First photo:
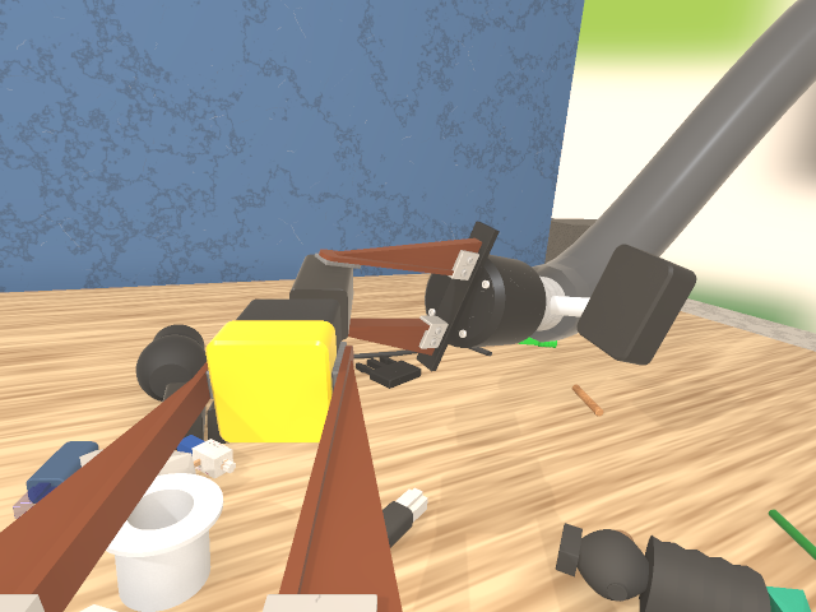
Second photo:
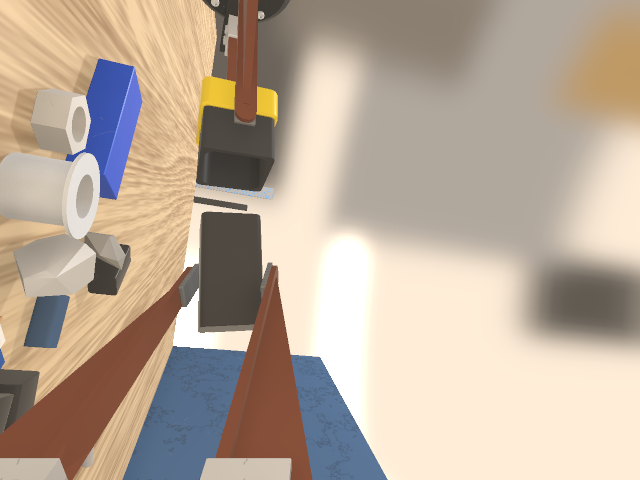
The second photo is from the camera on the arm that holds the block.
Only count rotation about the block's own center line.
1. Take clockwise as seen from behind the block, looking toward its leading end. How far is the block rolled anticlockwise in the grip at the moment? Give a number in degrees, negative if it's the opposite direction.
-19.9
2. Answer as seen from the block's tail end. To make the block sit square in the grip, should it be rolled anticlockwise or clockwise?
anticlockwise
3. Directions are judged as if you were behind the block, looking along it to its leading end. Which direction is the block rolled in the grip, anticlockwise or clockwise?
clockwise
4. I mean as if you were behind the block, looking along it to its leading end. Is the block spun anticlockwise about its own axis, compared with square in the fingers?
no
